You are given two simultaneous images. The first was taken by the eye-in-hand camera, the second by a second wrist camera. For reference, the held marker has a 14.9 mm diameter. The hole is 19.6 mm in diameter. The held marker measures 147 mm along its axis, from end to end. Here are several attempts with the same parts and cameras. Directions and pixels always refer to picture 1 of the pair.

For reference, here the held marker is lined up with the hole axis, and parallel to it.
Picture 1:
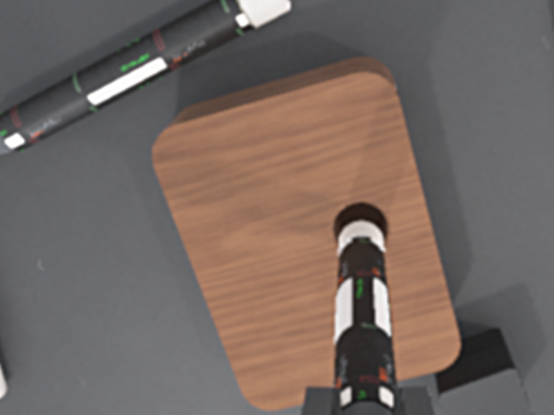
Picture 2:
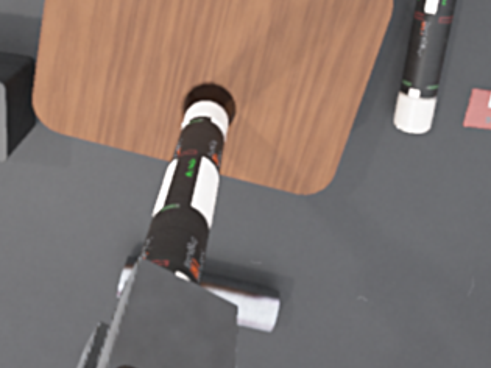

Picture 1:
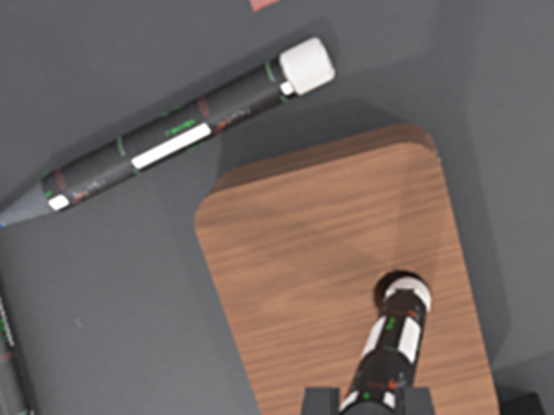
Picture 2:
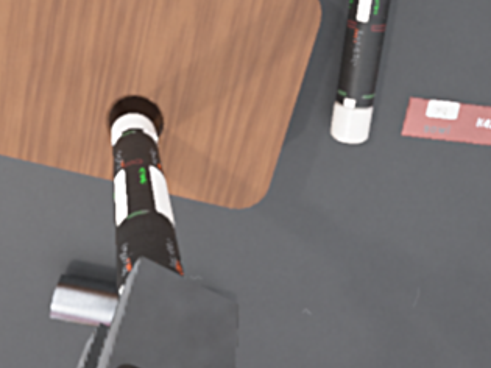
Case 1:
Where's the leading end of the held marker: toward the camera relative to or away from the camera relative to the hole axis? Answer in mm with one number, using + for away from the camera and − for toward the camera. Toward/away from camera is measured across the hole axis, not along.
-1
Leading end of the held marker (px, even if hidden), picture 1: (408, 298)
